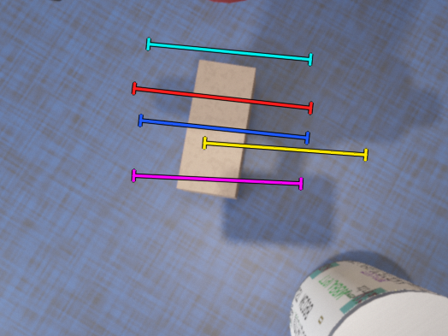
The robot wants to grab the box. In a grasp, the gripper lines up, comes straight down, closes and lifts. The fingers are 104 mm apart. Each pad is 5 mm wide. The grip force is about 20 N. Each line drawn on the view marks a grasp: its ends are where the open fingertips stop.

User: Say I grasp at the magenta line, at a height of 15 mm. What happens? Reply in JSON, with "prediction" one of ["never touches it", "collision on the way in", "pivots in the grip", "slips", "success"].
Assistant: {"prediction": "success"}
